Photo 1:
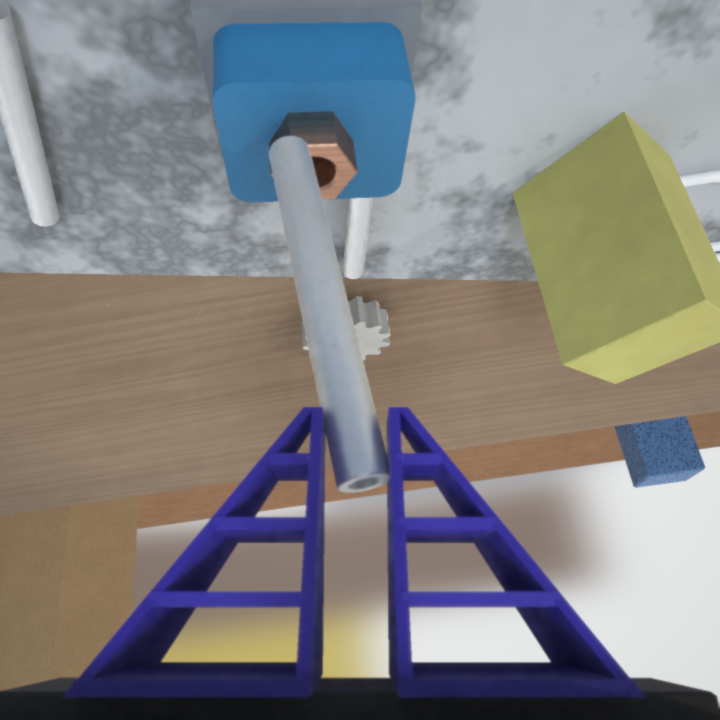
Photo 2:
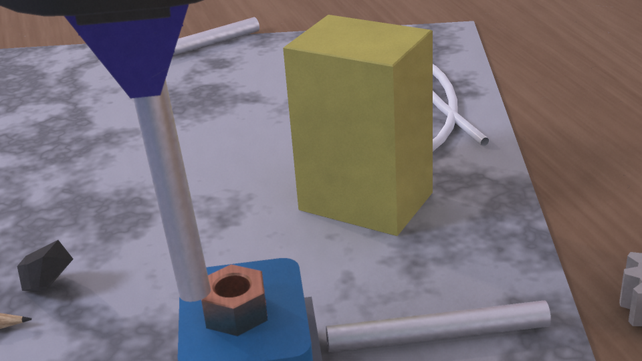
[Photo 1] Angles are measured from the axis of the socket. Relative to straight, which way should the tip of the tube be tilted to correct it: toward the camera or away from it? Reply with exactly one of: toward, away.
toward

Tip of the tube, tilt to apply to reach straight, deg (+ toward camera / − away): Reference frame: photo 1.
3°

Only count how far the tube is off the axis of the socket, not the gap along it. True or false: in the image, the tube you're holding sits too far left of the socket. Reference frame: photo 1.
True

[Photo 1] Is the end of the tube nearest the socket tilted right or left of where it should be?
left

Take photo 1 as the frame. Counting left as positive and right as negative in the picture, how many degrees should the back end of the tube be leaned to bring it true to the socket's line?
6°

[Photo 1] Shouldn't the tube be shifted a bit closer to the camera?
No

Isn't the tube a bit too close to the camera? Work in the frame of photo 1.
Yes

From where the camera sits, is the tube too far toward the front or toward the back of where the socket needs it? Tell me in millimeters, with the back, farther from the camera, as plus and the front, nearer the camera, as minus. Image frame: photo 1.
-12 mm
